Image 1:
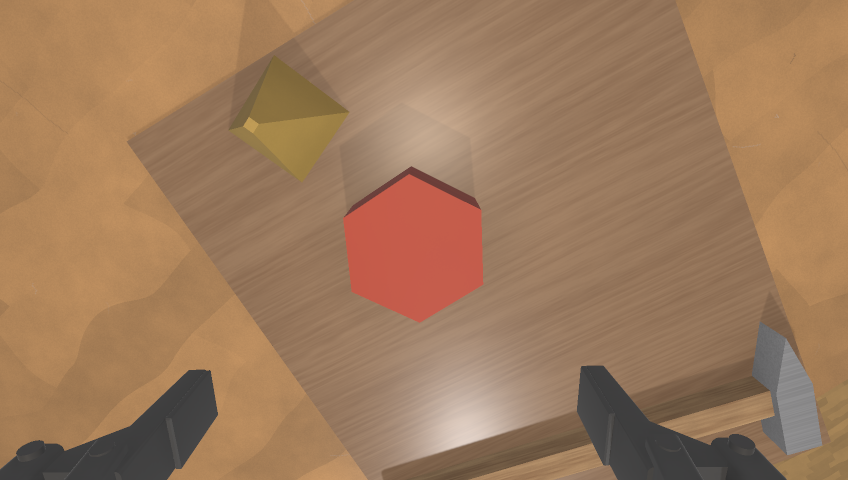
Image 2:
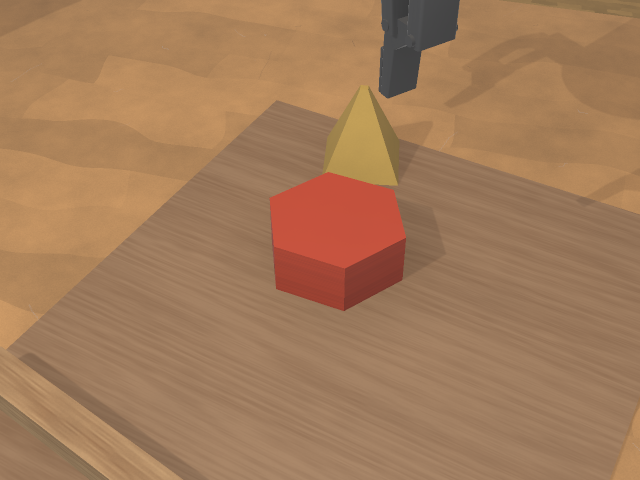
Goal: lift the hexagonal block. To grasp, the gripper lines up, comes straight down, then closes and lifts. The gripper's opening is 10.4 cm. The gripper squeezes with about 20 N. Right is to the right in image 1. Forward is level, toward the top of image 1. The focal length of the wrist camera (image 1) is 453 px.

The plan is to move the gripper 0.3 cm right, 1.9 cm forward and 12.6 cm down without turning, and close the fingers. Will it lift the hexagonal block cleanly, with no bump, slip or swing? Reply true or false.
true

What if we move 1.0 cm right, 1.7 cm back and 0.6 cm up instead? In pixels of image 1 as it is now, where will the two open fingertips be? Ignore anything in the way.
(247, 457) and (613, 454)

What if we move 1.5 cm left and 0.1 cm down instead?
(163, 391) and (523, 388)

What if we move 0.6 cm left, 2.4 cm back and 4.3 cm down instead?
(258, 378) and (522, 375)
